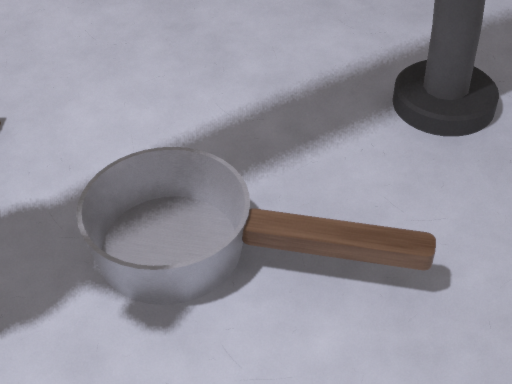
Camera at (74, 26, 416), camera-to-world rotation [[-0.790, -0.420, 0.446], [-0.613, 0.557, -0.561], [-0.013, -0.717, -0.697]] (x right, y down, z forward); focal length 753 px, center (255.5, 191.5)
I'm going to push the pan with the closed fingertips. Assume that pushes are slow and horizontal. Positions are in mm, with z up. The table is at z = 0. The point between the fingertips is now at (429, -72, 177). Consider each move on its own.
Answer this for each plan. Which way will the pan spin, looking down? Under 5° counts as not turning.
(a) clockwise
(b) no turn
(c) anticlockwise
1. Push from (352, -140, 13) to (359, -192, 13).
a
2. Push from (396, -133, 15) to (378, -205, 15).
a
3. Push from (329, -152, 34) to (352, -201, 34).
a
